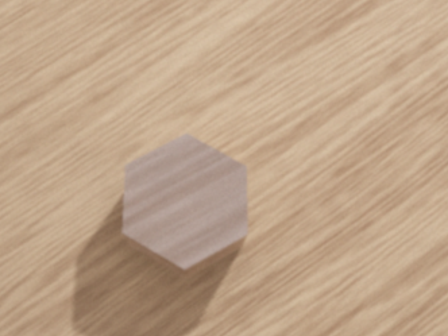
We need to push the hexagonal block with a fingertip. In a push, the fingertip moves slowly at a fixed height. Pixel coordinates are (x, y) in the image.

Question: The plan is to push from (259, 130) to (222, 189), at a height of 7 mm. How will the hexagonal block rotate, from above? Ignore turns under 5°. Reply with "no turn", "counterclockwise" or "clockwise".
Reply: clockwise
